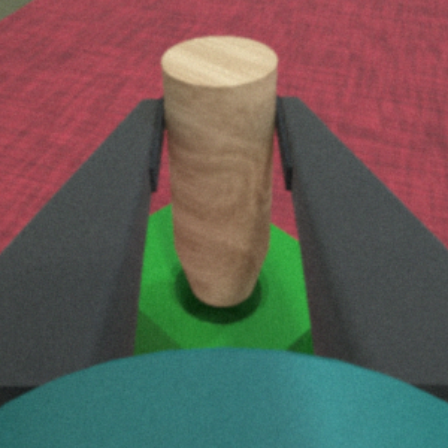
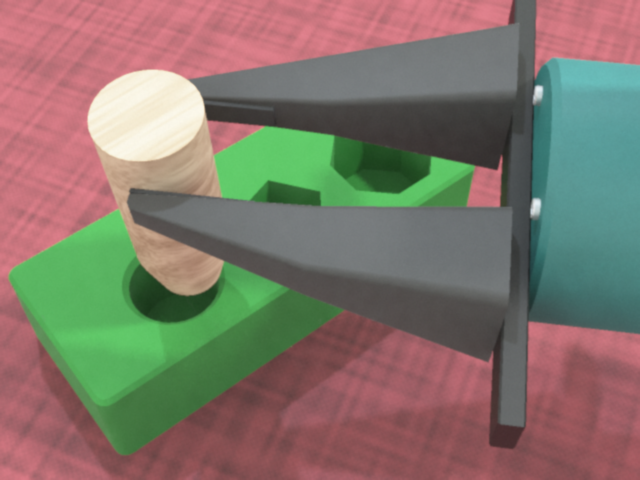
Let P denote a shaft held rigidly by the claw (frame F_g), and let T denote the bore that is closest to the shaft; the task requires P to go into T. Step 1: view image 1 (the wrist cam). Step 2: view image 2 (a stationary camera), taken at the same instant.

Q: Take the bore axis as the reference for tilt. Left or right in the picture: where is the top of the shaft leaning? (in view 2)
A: Left
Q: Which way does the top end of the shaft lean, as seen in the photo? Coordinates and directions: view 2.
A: Left
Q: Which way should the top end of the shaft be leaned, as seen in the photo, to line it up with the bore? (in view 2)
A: Right
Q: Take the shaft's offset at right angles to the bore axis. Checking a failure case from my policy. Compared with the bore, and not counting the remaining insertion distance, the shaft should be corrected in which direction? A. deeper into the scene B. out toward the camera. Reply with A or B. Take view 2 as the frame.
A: A
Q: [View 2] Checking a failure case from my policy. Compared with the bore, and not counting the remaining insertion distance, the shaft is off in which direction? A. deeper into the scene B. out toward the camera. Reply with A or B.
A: B
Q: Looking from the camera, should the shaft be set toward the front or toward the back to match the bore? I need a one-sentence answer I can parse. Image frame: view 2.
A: It should be set toward the back.
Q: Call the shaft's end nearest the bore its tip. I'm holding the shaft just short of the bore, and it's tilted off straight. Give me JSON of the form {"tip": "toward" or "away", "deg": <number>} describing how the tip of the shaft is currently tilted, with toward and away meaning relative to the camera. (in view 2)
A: {"tip": "away", "deg": 5}
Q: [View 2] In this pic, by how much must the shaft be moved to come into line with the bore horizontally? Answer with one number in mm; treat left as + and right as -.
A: +6.2 mm
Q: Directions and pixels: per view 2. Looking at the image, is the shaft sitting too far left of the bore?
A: No
